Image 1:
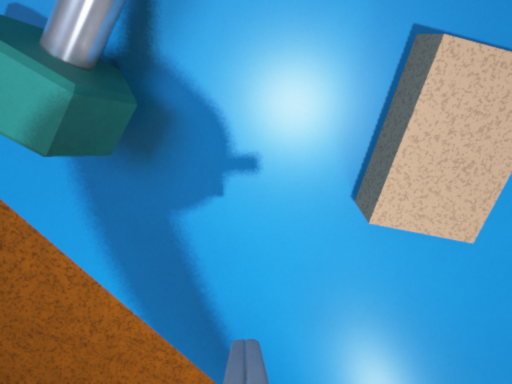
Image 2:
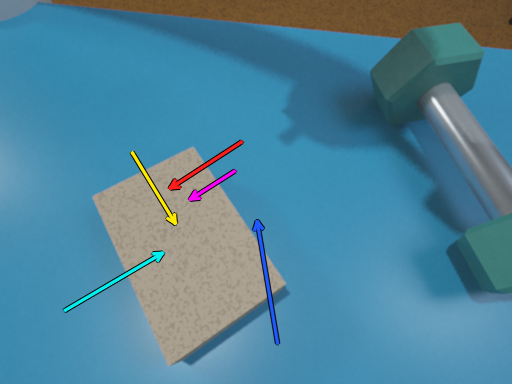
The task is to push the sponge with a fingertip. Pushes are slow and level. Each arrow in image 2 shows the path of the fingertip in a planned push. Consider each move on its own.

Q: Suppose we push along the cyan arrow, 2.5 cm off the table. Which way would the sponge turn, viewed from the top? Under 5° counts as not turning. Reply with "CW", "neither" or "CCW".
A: neither

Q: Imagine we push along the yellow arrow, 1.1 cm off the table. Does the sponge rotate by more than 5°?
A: No.
